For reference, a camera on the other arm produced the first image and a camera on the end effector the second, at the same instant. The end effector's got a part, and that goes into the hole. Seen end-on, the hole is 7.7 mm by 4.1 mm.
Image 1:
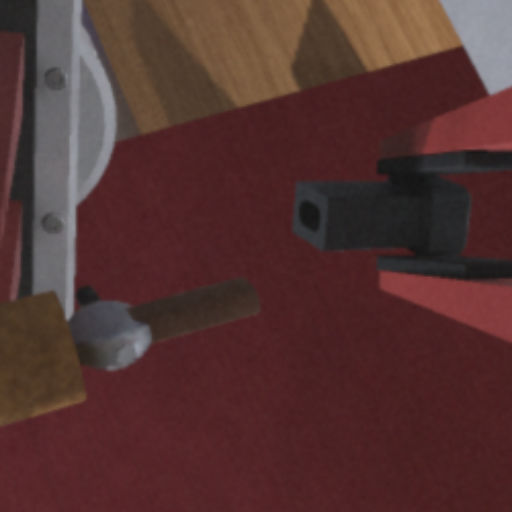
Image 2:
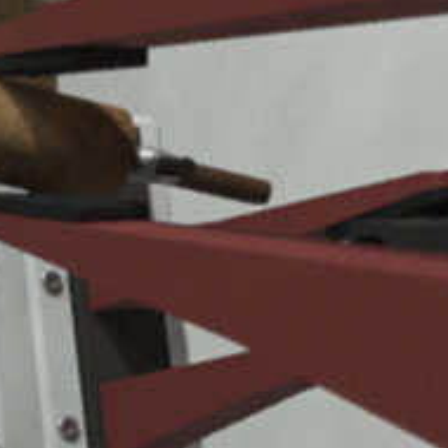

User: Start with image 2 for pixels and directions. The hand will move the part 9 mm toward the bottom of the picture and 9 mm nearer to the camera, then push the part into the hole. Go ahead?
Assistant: No. Swing the part's back end 13 deg toward the bottom of the picture and 2 deg further from the camera, pivoting on its tip. Turn it 2 deg anticlockwise, as seen from its back end. Then make that move, and slide it straight in.
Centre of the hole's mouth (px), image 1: (309, 215)
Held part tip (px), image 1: (251, 294)
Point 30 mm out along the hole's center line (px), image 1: (100, 219)
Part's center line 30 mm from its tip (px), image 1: (19, 358)
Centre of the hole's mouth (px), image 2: (370, 250)
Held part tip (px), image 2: (259, 192)
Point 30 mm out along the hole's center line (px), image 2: (176, 259)
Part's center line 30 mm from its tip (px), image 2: (71, 148)
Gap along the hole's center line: 12 mm
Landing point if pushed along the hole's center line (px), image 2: (331, 190)
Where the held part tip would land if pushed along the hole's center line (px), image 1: (332, 289)
